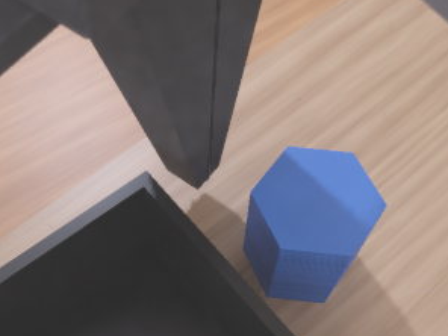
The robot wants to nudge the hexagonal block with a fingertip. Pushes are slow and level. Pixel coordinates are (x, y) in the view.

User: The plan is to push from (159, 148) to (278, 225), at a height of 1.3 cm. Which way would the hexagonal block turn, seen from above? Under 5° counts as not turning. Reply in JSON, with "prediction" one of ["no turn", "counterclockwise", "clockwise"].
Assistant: {"prediction": "no turn"}
